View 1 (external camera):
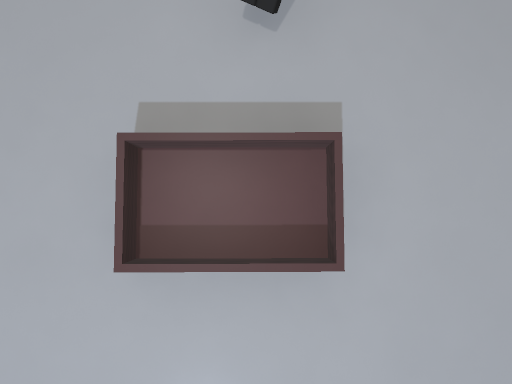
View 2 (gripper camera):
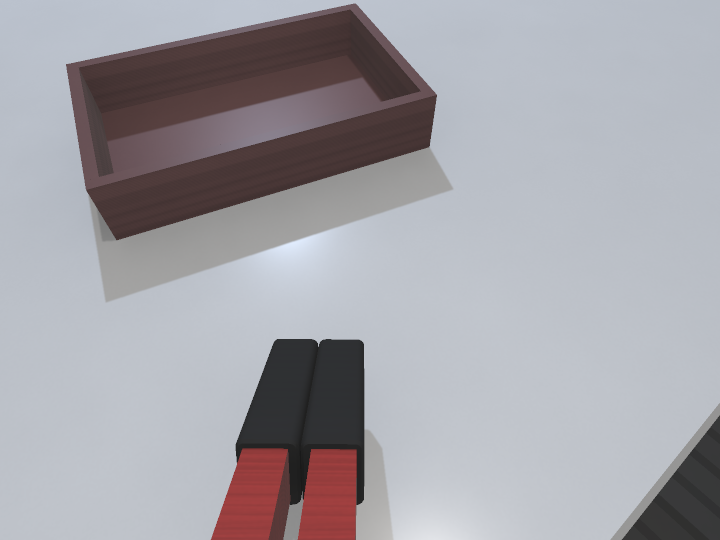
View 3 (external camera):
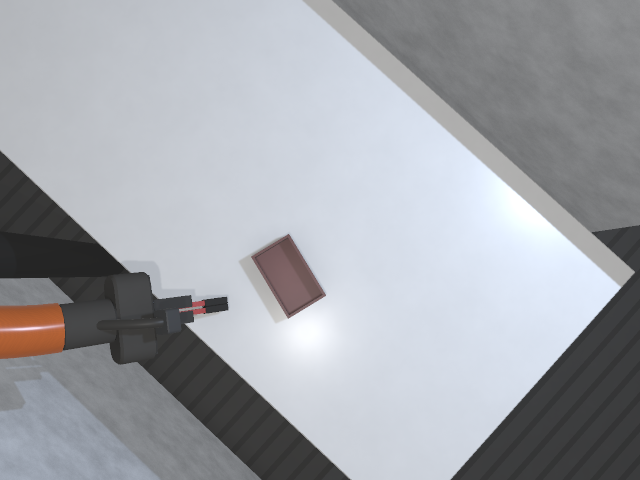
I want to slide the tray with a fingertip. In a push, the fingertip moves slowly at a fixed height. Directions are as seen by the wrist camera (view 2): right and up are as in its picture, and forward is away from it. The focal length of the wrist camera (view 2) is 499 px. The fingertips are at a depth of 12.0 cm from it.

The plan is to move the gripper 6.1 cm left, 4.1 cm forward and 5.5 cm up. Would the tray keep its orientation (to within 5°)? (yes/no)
no
